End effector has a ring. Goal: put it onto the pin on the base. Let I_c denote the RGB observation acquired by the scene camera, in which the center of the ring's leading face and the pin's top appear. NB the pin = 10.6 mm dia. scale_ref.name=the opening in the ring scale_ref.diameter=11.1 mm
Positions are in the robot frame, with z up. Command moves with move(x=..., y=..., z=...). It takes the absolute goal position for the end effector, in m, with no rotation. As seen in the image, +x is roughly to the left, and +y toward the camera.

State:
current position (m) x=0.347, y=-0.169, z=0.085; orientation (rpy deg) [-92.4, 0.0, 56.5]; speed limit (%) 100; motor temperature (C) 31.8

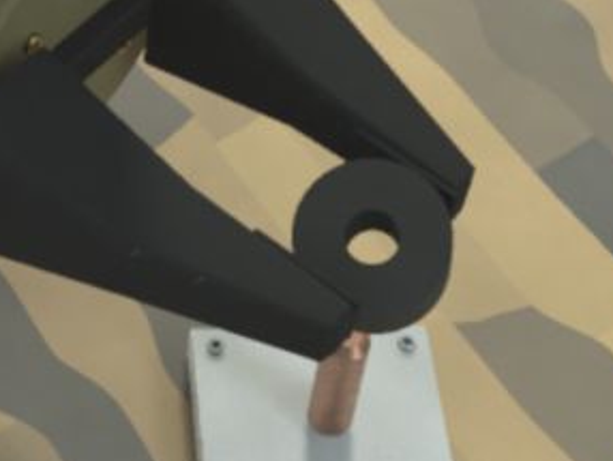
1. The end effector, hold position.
move(x=0.347, y=-0.169, z=0.085)
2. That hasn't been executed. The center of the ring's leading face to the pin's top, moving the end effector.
move(x=0.348, y=-0.172, z=0.053)
